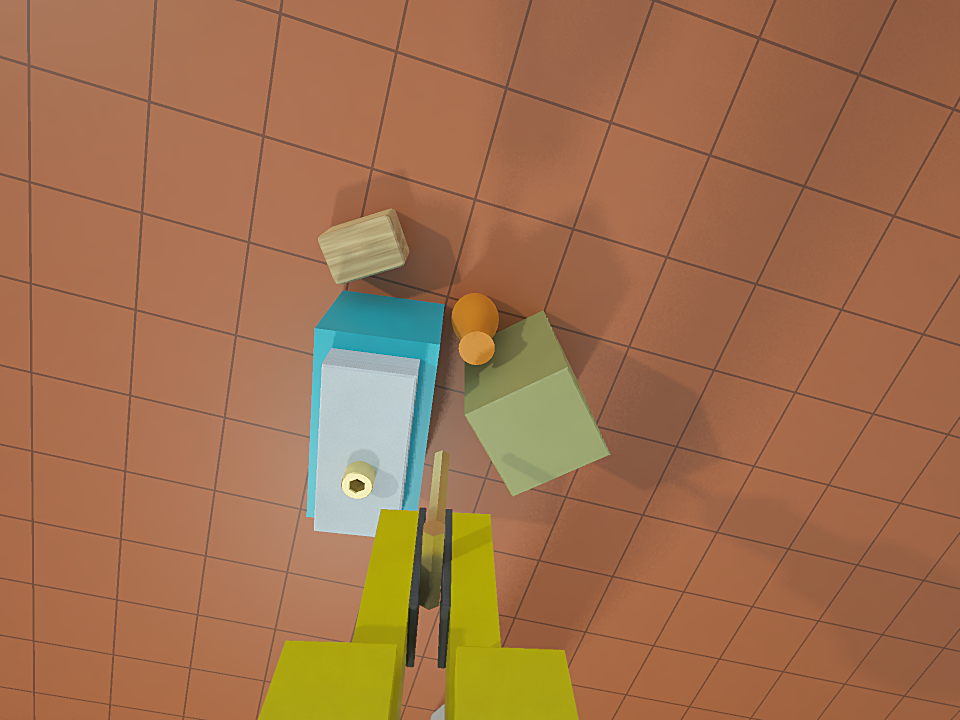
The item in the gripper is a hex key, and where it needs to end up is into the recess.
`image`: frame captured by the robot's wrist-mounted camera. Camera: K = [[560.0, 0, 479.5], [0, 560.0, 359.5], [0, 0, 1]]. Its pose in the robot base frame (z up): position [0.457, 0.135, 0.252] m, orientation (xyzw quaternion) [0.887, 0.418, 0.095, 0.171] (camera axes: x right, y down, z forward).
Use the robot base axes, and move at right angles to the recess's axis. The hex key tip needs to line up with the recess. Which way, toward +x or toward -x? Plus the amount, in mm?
5.1 mm -x
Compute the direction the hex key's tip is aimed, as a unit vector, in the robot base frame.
[-0.02, 0.04, -1.00]
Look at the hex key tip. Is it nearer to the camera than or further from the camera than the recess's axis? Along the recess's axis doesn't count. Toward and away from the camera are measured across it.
Nearer
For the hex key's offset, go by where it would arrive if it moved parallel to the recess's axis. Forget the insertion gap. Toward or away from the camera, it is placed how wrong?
Too much toward the camera
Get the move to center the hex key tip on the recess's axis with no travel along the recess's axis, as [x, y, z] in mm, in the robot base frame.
[-5.1, -37.8, 0.0]
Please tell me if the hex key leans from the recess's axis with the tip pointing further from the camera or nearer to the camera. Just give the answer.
Nearer
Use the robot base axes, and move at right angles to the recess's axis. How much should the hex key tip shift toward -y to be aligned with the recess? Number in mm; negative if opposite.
37.8
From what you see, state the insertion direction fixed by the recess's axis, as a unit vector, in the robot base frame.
[0.00, 0.00, -1.00]
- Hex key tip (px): (442, 456)
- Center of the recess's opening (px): (356, 486)
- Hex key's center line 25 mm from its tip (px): (437, 504)
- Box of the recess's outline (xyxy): [349, 479, 364, 492]
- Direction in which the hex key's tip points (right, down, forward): [-0.01, -0.42, 0.91]
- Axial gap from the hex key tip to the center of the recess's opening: 12.0 mm
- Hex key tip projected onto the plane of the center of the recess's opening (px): (443, 438)
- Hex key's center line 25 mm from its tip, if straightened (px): (439, 502)
